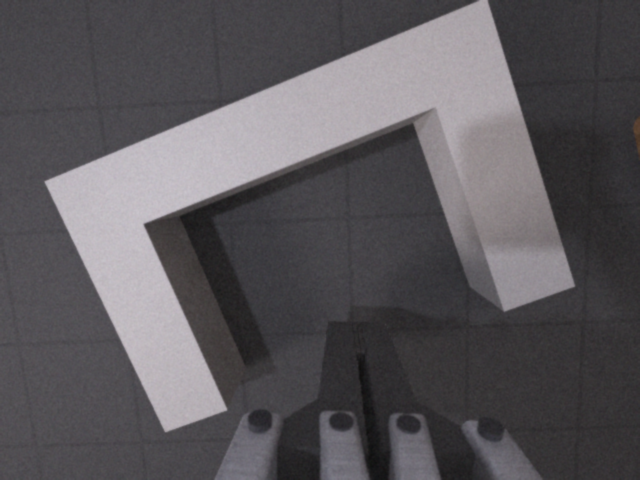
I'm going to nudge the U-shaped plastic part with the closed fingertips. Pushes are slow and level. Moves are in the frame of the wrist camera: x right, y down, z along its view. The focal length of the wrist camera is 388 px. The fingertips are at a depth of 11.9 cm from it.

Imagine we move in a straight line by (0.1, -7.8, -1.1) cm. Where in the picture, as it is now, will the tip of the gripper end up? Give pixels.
(361, 81)

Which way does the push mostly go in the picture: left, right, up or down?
up

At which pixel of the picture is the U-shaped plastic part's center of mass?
(301, 197)

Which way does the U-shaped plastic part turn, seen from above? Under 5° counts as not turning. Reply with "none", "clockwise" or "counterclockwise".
counterclockwise
